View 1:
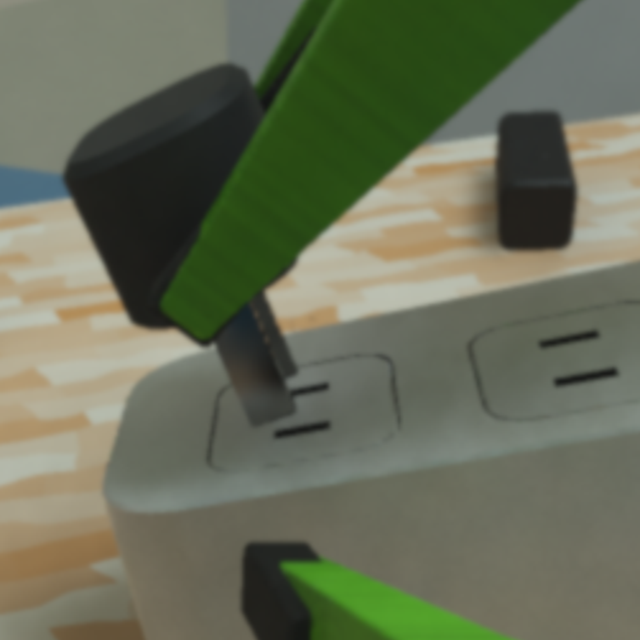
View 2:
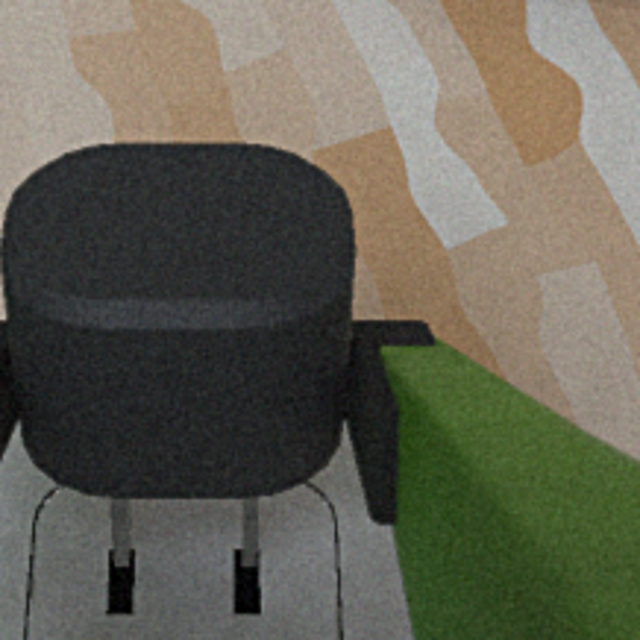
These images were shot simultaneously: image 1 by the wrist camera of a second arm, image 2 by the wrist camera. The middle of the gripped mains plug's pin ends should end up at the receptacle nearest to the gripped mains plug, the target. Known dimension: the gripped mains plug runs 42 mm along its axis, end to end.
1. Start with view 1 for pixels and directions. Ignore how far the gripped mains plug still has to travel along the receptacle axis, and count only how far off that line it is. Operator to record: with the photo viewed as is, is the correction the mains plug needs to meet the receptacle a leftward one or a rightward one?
Rightward
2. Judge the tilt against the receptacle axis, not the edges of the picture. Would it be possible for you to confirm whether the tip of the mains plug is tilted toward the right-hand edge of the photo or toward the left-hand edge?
It is tilted toward the right-hand edge.
